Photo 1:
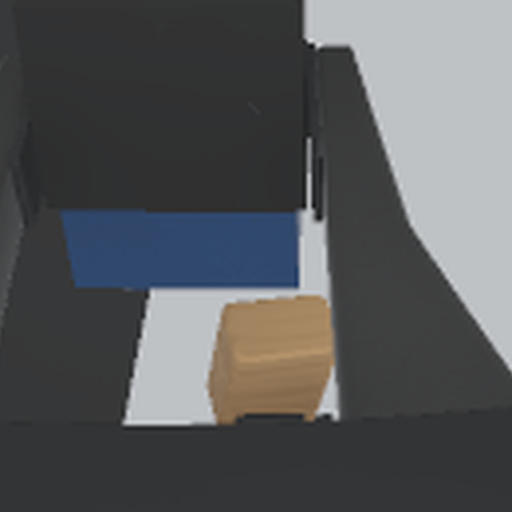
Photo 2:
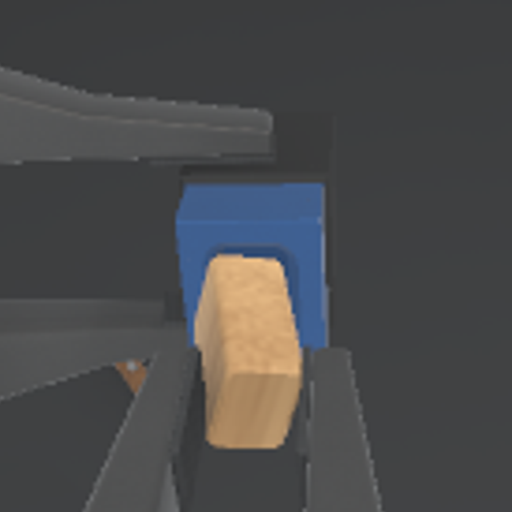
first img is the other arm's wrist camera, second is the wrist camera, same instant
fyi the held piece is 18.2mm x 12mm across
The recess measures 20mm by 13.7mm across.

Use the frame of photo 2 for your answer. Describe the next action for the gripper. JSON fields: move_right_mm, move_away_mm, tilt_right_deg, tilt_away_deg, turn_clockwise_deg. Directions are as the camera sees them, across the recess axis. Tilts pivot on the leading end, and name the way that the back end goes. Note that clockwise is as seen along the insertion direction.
{"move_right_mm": 2.8, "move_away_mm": 12.3, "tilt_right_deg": -13, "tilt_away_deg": -9, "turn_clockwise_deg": -16}
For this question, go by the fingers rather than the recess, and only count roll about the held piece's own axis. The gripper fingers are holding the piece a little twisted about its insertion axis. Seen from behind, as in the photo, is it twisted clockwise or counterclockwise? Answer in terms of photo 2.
Clockwise
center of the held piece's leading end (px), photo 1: [282, 325]
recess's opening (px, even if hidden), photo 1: [194, 234]
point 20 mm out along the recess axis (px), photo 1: [205, 327]
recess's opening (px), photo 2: [252, 298]
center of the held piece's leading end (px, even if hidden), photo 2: [236, 296]
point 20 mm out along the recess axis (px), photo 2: [243, 362]
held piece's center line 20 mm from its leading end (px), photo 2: [251, 387]
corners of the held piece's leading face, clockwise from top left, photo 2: [214, 254], [279, 260], [257, 335], [195, 330]
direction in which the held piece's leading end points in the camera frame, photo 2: [-0.26, -0.61, 0.75]
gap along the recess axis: 19 mm
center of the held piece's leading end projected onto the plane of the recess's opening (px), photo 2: [247, 238]
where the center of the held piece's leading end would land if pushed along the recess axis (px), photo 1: [276, 235]
